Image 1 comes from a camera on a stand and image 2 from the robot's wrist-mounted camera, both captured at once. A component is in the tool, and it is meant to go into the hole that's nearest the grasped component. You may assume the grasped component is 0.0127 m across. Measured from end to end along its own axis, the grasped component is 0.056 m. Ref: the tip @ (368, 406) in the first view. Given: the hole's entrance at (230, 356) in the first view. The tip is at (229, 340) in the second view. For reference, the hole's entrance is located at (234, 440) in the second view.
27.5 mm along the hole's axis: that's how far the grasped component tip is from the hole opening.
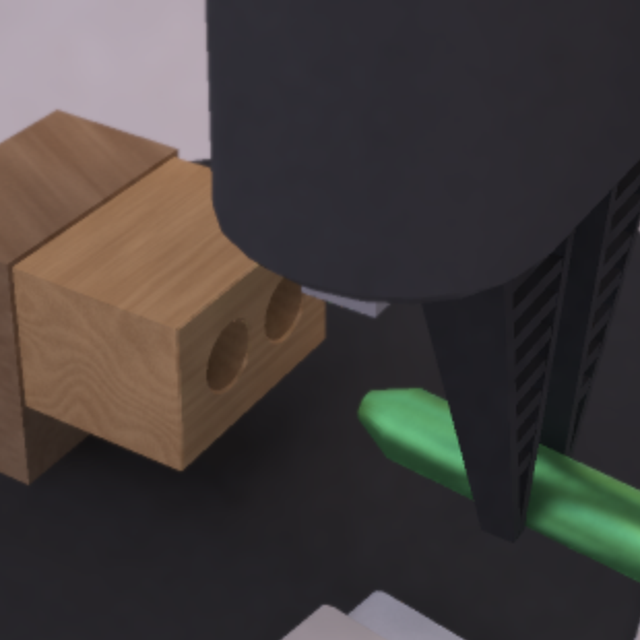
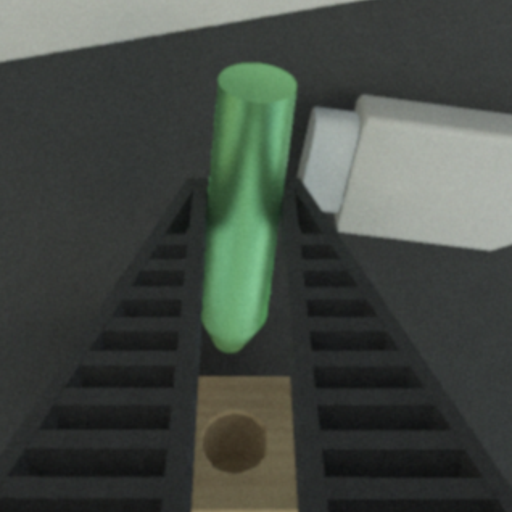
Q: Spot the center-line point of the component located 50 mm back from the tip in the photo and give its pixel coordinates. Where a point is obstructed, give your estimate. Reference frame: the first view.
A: (630, 531)
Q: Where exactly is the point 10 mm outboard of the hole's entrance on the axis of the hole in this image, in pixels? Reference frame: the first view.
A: (278, 374)
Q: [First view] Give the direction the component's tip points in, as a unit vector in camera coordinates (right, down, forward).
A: [-0.82, -0.33, 0.46]
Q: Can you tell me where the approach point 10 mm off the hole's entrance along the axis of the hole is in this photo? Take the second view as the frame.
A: (234, 406)
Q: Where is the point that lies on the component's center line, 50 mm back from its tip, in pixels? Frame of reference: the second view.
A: (254, 113)
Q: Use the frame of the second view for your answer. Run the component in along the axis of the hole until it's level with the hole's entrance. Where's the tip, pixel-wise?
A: (230, 439)
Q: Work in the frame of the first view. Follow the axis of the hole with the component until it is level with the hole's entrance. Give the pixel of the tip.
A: (232, 354)
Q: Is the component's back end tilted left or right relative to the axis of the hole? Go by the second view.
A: Right
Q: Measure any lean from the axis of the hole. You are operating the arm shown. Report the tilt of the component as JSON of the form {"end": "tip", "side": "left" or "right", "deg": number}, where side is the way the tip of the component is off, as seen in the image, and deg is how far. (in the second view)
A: {"end": "tip", "side": "left", "deg": 5.3}
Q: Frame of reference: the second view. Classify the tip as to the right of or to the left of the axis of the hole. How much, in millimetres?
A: Left, 0.9 mm
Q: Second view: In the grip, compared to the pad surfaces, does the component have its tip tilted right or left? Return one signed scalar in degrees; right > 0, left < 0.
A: -5.2
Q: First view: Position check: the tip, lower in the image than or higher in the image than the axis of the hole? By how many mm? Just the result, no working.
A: Higher, 0.4 mm
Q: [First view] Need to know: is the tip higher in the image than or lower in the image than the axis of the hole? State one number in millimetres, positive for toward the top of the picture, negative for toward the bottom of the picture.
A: 0.4
